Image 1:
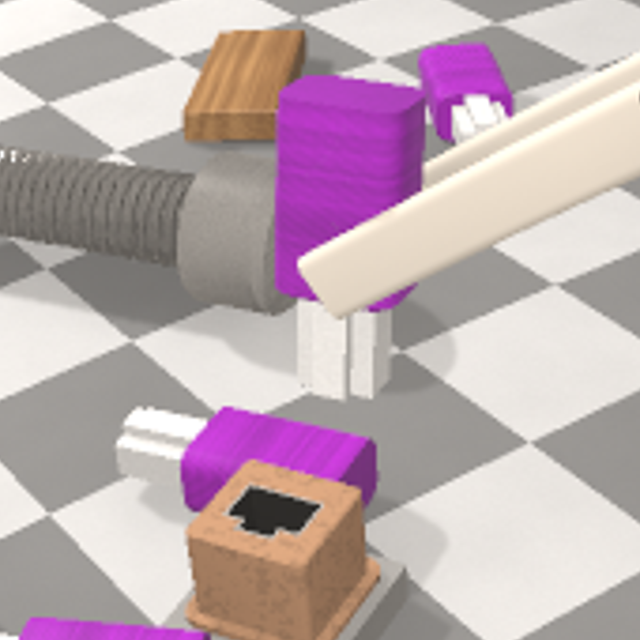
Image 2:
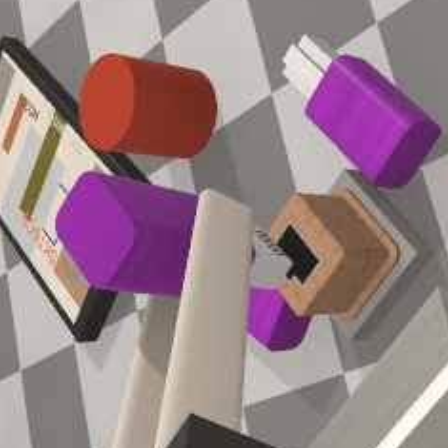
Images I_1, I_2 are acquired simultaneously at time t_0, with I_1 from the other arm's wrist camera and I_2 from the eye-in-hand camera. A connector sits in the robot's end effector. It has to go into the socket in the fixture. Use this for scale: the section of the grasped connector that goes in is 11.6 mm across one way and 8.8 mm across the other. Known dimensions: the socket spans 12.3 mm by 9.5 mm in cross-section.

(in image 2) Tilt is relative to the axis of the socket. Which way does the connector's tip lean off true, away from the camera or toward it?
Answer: Away
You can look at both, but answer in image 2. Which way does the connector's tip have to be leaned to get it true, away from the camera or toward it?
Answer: Toward
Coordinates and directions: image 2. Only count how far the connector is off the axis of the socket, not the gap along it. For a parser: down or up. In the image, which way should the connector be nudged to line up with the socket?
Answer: up
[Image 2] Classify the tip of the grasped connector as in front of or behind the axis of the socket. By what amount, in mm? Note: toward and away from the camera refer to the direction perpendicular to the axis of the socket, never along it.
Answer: 12.0 mm in front
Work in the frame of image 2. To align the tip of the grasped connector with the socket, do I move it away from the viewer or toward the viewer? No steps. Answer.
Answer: Away
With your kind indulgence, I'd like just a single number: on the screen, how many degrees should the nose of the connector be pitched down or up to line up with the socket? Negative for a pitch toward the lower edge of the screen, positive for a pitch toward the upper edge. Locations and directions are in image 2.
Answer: +6°
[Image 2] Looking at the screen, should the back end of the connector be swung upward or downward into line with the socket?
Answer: downward
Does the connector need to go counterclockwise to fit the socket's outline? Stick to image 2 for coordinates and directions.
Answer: No
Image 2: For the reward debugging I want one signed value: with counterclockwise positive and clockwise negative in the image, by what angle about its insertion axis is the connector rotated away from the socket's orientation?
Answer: 5°
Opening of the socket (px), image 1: (273, 509)
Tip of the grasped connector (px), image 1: (343, 382)
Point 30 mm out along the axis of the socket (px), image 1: (255, 343)
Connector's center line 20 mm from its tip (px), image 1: (346, 255)
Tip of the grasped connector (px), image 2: (267, 257)
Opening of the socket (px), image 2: (296, 253)
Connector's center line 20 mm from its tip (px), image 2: (197, 245)
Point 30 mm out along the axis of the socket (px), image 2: (191, 253)
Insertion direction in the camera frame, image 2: [0.70, 0.06, 0.71]
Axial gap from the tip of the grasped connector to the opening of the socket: 20.6 mm
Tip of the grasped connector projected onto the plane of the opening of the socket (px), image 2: (336, 257)
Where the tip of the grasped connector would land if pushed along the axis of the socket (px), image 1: (351, 494)
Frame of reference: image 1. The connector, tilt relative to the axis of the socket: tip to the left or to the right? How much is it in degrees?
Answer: 5° left
